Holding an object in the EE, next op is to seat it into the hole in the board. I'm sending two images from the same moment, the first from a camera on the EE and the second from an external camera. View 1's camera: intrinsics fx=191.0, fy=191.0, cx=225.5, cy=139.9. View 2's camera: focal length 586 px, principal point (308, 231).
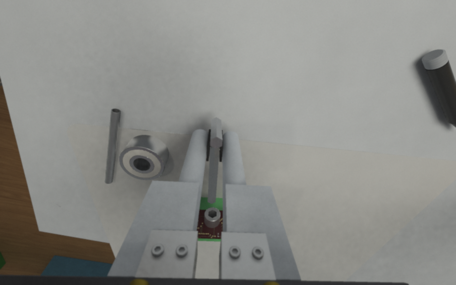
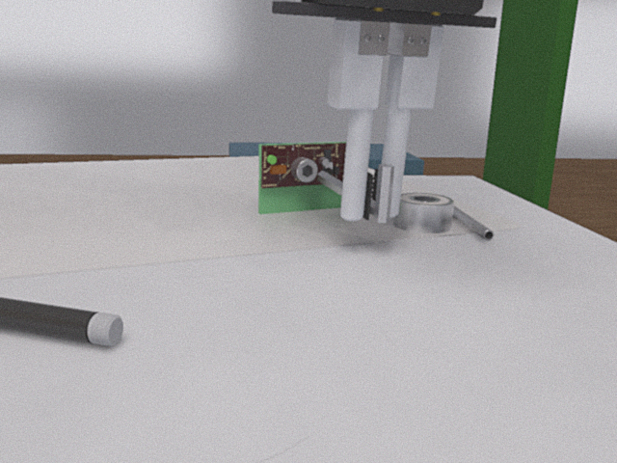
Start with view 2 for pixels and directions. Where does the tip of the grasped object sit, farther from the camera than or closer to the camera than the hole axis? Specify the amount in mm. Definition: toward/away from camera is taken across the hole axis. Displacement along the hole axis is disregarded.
Farther, 2 mm

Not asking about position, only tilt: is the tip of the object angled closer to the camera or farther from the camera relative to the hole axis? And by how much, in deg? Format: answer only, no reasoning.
Closer, 2°

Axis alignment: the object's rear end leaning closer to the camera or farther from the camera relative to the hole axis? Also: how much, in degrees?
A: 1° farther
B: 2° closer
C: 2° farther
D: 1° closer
C

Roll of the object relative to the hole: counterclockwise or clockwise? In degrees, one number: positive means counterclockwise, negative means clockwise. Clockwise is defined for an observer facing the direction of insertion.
2

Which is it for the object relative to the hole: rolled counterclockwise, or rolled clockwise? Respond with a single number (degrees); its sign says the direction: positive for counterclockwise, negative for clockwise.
2

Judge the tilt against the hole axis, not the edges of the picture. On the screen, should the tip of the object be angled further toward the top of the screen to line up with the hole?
No
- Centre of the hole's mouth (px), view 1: (212, 213)
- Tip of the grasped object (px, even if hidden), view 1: (211, 200)
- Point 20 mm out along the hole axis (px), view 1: (213, 200)
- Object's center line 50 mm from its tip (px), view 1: (214, 157)
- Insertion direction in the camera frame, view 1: [-0.08, 0.83, 0.55]
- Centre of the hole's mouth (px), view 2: (307, 171)
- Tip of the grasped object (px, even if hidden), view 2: (321, 176)
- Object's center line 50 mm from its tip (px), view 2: (357, 197)
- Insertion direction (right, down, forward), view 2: [-0.42, -0.26, 0.87]
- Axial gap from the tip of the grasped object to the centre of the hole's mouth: 20 mm
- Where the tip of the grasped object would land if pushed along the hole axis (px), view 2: (309, 171)
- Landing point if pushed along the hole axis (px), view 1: (210, 213)
